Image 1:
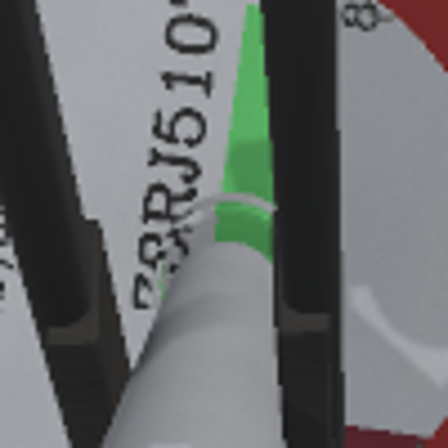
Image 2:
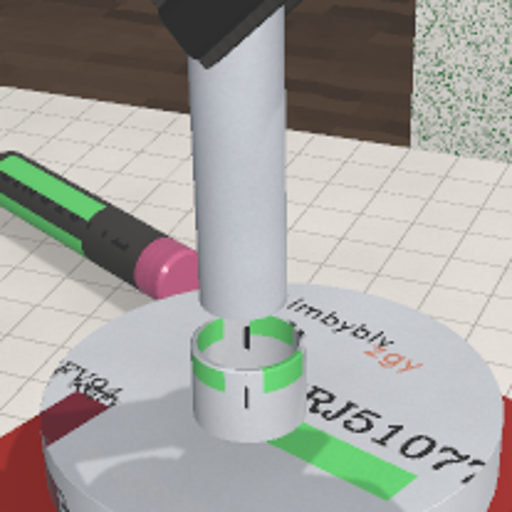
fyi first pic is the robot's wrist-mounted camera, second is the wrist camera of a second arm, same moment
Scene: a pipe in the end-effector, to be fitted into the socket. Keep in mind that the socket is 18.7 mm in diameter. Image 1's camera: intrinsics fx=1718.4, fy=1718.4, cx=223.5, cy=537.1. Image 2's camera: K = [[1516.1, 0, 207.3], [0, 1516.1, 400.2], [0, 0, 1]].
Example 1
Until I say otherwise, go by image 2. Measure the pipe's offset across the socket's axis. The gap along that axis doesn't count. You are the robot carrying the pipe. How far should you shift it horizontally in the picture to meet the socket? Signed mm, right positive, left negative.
+1 mm
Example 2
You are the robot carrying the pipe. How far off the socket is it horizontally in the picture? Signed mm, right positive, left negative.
-1 mm
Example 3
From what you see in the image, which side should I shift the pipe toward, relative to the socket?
The right
